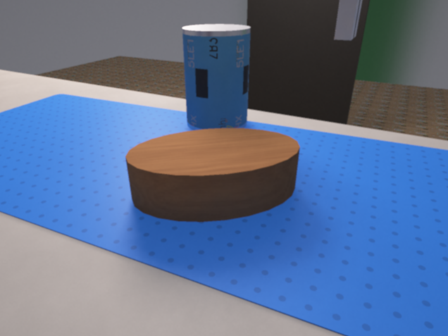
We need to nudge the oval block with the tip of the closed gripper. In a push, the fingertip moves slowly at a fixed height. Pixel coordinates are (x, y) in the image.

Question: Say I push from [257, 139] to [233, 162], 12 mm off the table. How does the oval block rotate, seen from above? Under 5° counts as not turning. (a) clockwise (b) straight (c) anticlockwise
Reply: b
